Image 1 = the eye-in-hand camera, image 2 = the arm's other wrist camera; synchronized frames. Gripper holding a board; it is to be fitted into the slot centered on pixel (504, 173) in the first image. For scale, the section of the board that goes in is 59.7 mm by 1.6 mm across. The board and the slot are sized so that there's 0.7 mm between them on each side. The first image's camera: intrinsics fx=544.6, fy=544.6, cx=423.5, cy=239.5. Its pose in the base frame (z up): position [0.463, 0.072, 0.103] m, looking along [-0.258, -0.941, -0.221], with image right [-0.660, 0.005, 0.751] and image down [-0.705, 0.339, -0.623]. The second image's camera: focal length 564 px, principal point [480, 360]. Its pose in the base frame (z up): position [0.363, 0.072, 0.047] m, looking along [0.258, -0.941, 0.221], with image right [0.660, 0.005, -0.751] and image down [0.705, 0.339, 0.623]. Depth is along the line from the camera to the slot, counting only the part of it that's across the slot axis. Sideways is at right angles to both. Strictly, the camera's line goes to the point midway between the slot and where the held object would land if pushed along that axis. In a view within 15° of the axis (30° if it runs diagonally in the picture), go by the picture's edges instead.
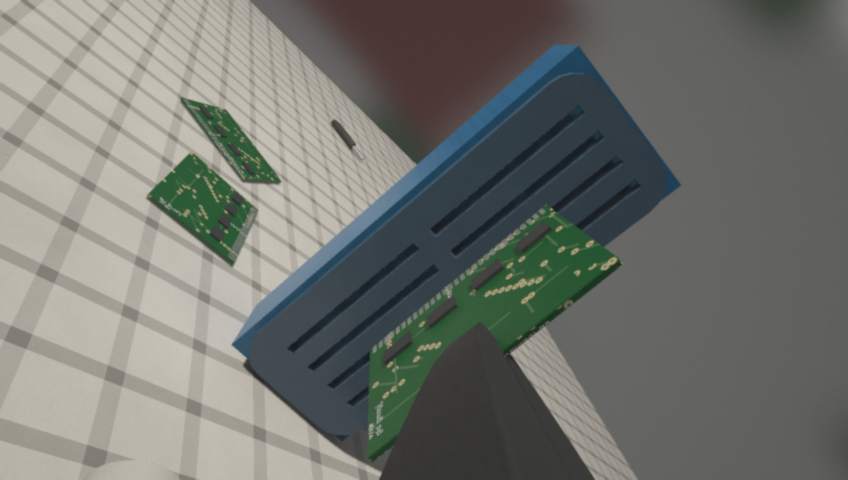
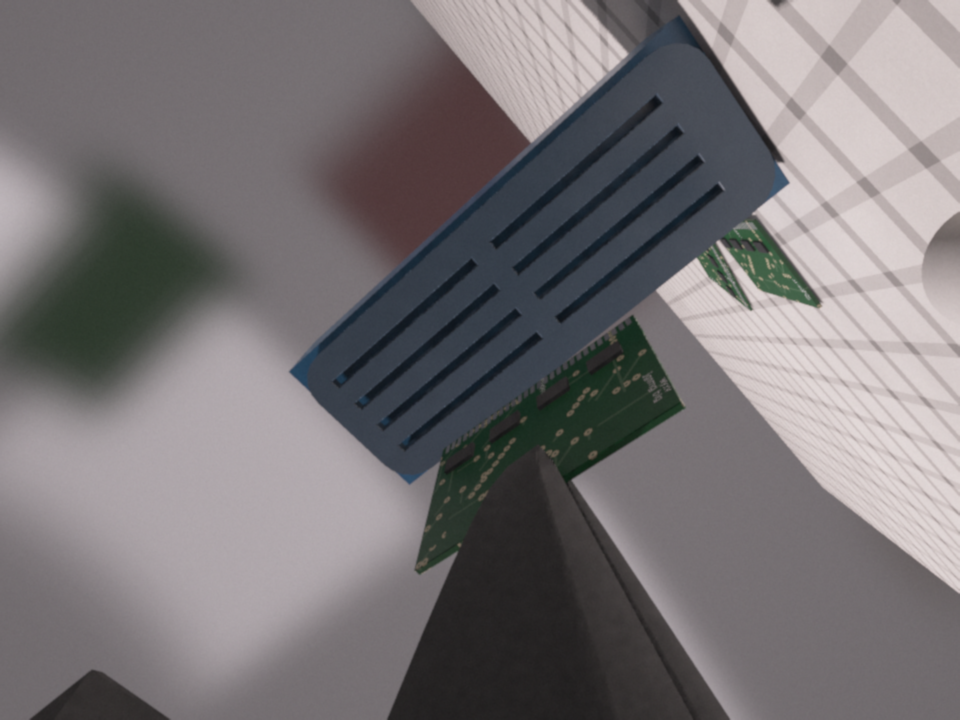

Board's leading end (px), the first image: [457, 280]
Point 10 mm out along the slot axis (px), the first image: [509, 180]
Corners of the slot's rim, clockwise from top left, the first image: [429, 229], [579, 105], [585, 112], [435, 236]
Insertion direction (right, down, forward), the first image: [0.00, -0.34, 0.94]
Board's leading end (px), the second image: [533, 387]
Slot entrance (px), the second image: [467, 393]
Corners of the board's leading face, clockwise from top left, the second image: [446, 446], [629, 316], [633, 321], [450, 450]
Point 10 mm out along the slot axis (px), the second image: [467, 406]
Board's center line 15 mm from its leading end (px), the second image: [535, 417]
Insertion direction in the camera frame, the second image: [0.00, -0.34, 0.94]
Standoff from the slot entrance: 41 mm
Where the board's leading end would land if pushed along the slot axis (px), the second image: [521, 338]
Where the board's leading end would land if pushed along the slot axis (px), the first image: [449, 230]

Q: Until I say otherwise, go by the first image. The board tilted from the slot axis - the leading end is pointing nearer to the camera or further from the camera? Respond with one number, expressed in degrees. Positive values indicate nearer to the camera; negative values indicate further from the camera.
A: -1.9

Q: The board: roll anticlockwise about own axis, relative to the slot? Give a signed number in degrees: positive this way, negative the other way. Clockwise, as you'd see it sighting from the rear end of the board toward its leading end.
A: -1.0

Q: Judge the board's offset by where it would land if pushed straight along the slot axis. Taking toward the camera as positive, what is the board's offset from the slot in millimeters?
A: -12 mm

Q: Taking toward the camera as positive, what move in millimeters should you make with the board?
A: 12 mm

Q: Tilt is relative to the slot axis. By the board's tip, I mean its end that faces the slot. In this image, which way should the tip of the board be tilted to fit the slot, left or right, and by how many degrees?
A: Right, 5.3 degrees

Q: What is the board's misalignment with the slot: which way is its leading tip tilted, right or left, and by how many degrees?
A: Left, 5.3 degrees

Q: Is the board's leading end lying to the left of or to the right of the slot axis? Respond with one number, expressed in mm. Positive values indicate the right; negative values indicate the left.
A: -23

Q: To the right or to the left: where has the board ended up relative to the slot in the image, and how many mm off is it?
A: To the left, 23 mm

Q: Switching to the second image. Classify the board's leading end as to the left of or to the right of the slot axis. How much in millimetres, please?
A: 19 mm right

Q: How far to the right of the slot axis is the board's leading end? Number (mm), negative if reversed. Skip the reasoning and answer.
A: +19

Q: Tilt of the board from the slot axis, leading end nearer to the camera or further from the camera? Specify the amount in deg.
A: 3.2° nearer
